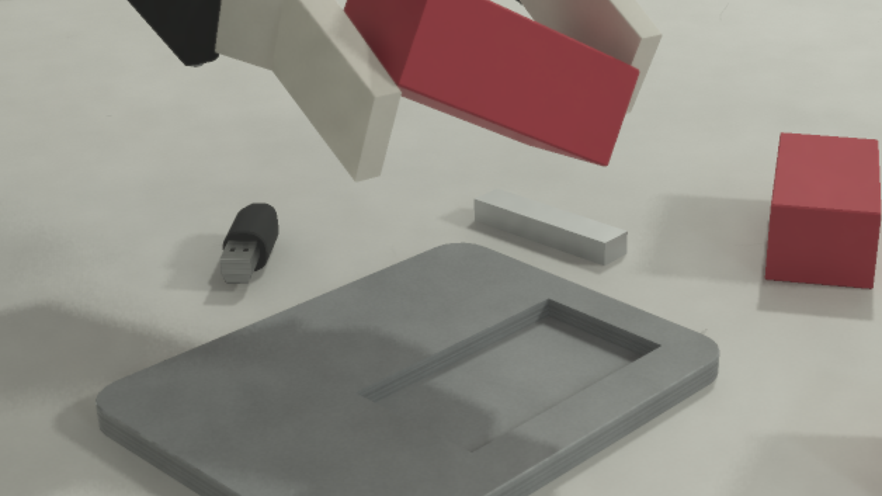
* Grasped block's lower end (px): (469, 118)
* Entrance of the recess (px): (513, 368)
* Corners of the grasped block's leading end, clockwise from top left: (327, 67), (398, 86), (604, 166), (527, 145)
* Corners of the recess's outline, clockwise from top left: (355, 392), (548, 298), (662, 345), (471, 452)
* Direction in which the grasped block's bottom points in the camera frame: [-0.32, 0.95, 0.02]
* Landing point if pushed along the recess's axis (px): (472, 374)
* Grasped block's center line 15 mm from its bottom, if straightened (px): (468, 50)
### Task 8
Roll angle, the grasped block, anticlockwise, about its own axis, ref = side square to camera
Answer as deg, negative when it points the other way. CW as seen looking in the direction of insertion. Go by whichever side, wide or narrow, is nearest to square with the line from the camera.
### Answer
+35
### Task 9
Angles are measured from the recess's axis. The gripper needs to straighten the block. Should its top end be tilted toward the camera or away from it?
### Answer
toward
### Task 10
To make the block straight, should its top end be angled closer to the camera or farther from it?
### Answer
It should be angled closer to the camera.
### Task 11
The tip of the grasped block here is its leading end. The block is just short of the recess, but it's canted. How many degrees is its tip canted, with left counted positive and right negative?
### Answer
+19°
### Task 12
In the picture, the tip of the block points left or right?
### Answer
left
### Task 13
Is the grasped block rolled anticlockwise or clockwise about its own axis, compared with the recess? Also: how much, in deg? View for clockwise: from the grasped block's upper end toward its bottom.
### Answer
13° clockwise
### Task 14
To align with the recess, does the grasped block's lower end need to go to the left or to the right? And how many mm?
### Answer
9.5 mm right
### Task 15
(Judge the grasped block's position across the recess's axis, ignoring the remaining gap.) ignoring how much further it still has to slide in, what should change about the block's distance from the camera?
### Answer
make it farther
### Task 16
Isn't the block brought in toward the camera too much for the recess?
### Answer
Yes
